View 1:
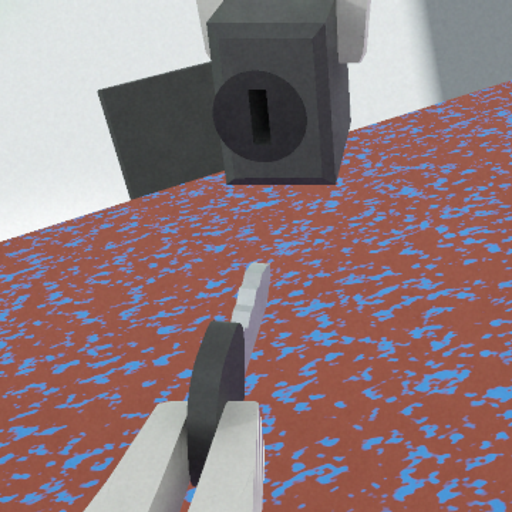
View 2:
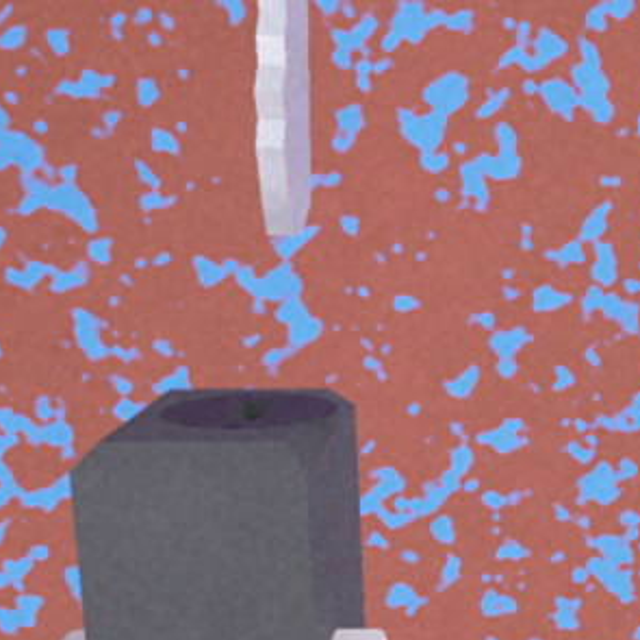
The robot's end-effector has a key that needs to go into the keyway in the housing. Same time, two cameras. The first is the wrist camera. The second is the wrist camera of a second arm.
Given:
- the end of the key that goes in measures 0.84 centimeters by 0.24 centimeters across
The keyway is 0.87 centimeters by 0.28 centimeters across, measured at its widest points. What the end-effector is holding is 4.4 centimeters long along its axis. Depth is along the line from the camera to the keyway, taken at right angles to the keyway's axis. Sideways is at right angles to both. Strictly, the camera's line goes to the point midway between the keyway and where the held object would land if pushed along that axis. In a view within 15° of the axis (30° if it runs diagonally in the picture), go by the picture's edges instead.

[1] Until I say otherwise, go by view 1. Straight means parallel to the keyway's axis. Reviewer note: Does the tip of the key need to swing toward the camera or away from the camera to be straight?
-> The tip needs to swing 4° away from the camera.
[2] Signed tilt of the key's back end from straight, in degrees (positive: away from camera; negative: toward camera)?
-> +4°
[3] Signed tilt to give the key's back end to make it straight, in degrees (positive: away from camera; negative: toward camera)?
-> -4°
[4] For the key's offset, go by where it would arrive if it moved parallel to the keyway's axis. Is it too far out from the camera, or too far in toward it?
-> Too far out from the camera, 18 mm.
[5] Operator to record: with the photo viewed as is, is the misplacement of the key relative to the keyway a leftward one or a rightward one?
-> Rightward
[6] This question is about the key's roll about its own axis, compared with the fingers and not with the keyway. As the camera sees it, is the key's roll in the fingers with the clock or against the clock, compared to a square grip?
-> with the clock
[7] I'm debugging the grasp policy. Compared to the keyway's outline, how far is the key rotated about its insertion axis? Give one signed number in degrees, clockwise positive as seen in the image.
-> 6°
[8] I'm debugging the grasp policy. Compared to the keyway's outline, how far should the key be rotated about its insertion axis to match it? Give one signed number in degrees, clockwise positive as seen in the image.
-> -6°
